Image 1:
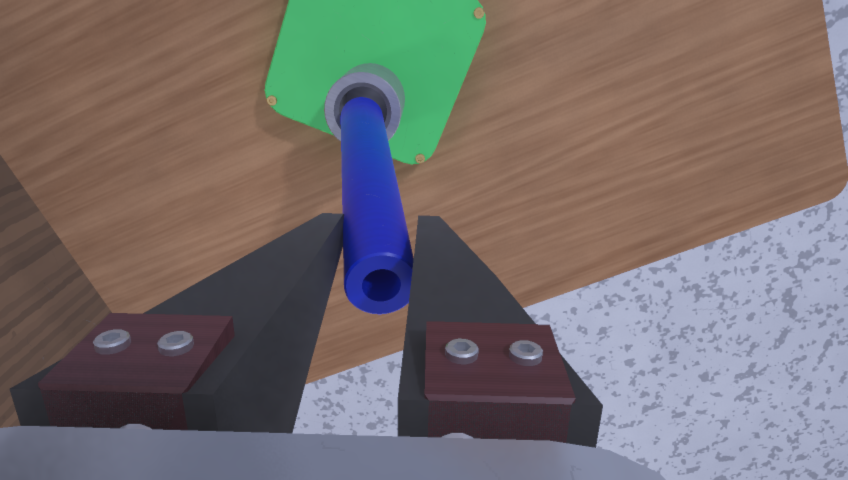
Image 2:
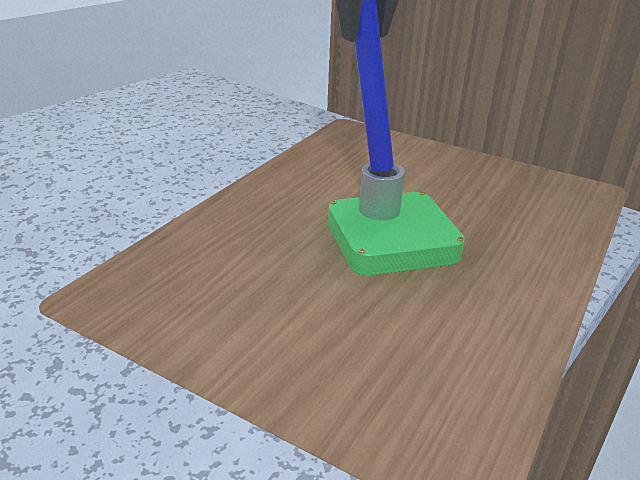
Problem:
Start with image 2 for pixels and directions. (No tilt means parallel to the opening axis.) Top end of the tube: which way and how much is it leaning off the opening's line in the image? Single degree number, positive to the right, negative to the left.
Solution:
-11°

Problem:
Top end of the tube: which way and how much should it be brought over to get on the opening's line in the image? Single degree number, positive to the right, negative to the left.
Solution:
11°

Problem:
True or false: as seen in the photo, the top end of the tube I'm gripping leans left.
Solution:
True

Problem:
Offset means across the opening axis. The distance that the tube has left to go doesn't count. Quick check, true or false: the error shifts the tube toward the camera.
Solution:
False

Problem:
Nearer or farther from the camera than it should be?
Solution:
farther

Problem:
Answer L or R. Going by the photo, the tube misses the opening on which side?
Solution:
L

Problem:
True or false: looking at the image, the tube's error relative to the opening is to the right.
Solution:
False
